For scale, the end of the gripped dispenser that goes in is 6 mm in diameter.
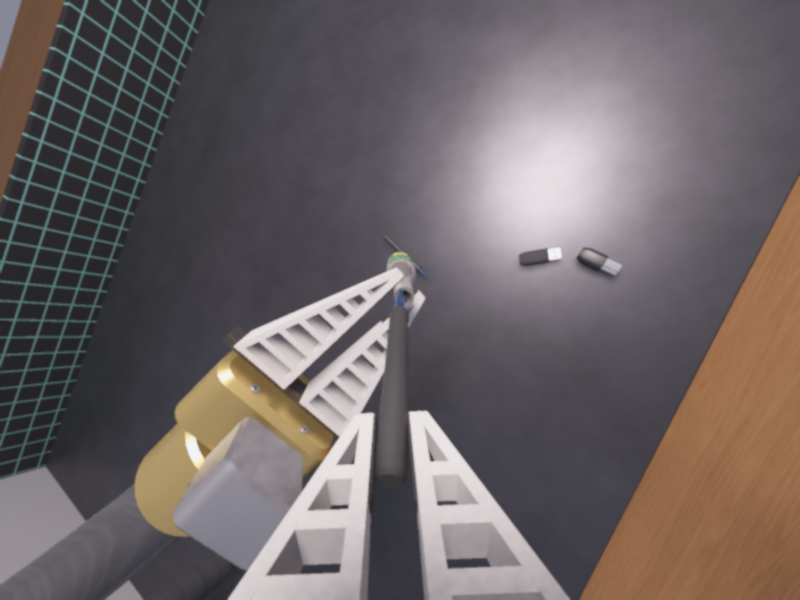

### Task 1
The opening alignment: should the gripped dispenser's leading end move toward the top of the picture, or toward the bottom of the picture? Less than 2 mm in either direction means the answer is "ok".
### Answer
Down
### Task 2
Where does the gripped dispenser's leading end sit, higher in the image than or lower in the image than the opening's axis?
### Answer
Higher
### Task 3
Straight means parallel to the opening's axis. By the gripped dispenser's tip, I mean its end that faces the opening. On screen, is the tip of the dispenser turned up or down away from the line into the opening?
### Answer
up
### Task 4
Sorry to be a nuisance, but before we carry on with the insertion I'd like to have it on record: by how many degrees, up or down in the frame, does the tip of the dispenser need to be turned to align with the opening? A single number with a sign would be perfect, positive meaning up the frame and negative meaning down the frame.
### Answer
-16°
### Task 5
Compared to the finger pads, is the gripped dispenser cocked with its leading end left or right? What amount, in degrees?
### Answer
4° right
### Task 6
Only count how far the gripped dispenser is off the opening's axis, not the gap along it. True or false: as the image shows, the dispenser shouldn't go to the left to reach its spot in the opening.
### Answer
True
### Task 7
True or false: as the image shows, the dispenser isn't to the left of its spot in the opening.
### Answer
False
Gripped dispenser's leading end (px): (400,289)
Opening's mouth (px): (404,296)
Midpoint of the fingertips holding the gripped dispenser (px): (391,418)
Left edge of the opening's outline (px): (397,296)
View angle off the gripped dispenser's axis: 30°
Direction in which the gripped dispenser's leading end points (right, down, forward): [0.05, -0.53, 0.85]
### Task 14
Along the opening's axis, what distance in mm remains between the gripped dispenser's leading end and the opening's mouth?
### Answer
Can't tell exactly when looking along the axis: about 0 to 10 mm. A look from the side would settle it.
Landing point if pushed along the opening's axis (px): (400,289)
